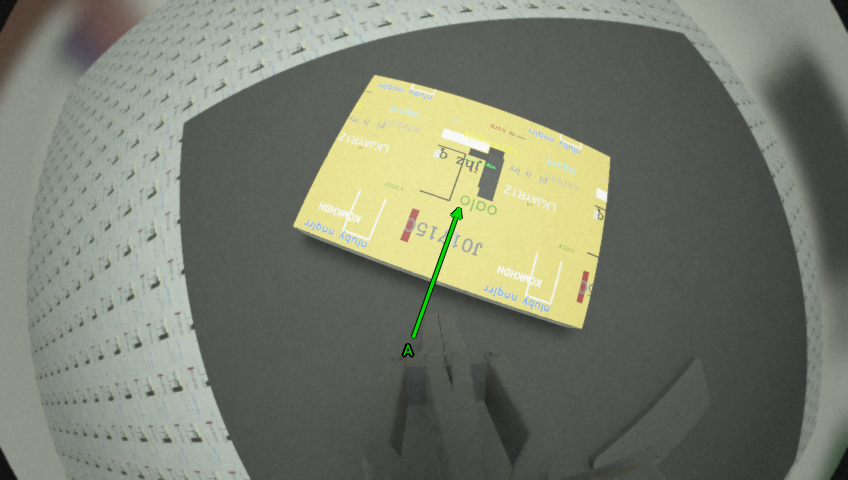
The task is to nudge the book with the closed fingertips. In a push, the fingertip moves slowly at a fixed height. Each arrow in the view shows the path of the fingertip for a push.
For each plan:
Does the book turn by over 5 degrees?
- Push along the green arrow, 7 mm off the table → No.
